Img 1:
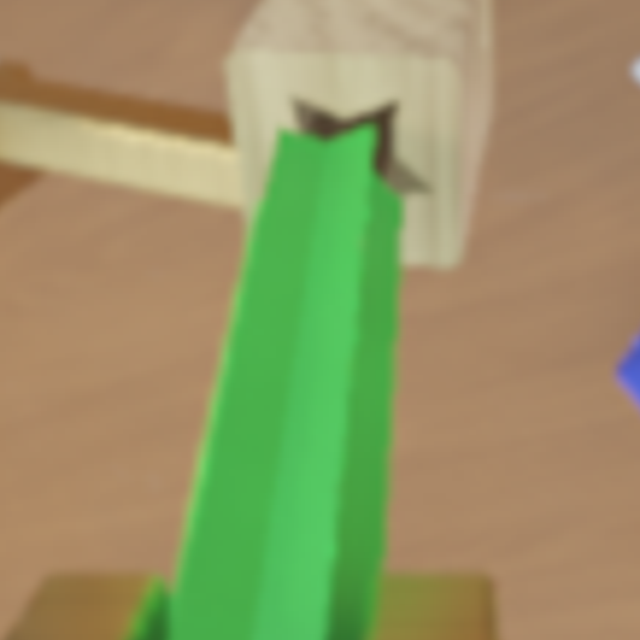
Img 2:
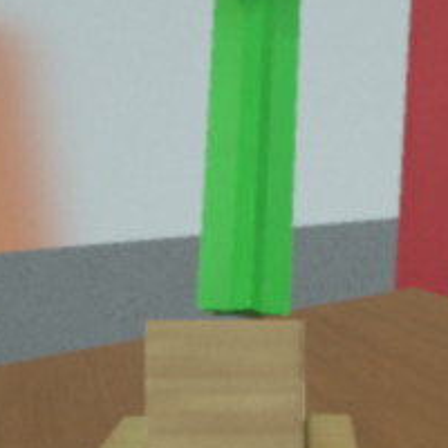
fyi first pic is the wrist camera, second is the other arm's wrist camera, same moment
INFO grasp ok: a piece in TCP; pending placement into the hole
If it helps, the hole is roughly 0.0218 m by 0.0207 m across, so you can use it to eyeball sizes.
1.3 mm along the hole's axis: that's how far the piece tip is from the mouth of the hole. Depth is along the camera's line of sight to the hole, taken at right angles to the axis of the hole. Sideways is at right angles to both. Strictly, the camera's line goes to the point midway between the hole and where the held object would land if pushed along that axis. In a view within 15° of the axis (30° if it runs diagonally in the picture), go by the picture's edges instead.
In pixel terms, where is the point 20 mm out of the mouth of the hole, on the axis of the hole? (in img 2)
(233, 225)
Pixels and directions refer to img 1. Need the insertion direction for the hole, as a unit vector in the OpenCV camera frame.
[0.11, -0.58, 0.81]
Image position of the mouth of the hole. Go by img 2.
(233, 320)
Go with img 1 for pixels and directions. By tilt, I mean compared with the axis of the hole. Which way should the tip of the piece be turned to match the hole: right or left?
Right
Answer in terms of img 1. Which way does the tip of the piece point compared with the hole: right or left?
Left
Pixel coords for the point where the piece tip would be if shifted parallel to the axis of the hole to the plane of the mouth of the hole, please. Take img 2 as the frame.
(241, 320)
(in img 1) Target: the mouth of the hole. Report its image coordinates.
(348, 163)
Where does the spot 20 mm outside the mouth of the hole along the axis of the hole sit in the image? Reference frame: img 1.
(316, 248)
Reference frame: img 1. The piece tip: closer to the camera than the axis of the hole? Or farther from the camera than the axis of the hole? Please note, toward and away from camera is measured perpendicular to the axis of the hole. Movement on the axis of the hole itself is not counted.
farther
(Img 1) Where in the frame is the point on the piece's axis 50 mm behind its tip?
(290, 457)
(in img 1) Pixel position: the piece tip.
(329, 181)
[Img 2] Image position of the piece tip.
(241, 313)
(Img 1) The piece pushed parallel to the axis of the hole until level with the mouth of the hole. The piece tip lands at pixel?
(331, 175)
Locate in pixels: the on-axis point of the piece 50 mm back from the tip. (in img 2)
(252, 85)
